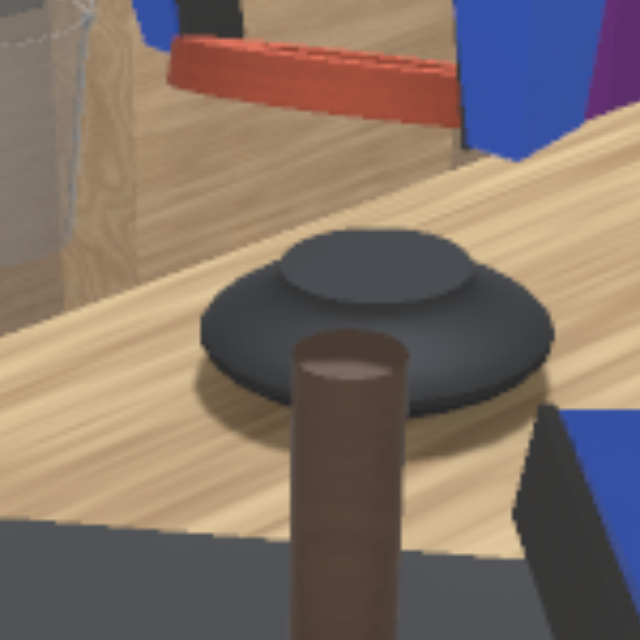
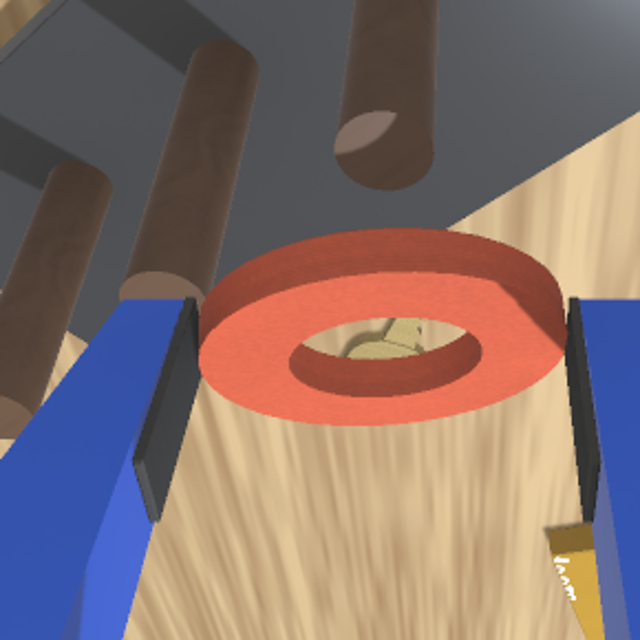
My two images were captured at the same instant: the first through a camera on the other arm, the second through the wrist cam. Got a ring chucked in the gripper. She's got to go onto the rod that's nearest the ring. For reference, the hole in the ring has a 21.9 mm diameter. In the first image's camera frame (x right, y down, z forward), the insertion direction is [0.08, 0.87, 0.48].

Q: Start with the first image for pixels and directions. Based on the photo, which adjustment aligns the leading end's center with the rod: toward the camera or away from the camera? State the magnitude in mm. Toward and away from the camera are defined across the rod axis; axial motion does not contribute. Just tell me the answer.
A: 2 mm toward
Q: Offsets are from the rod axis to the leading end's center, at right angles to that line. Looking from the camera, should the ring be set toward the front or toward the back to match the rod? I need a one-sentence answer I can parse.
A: It should be set toward the front.
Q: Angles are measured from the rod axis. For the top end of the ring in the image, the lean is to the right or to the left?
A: right
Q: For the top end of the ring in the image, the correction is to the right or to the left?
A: left
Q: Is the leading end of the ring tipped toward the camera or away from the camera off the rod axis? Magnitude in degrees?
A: 16° toward
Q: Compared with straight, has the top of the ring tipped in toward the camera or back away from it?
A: It has tipped 16 degrees back away from the camera.
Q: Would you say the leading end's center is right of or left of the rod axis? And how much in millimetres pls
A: 0 mm
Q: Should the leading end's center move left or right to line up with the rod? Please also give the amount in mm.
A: 0 mm
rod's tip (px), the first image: (350, 353)
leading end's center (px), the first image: (355, 105)
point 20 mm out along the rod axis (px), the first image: (354, 191)
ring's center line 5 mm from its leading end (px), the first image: (362, 59)
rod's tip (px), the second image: (384, 152)
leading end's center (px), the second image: (383, 319)
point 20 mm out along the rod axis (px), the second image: (375, 256)
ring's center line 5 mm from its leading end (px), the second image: (386, 359)
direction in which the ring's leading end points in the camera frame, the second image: [-0.10, -0.90, 0.43]
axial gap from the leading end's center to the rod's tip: 29 mm
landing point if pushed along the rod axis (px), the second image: (395, 159)
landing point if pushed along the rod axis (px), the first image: (348, 346)
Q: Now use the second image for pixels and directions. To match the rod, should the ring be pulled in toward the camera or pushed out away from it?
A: Pulled in
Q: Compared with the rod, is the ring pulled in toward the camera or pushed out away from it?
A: Pushed out
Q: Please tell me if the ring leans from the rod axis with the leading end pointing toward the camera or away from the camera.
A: toward
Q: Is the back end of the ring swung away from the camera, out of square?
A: Yes
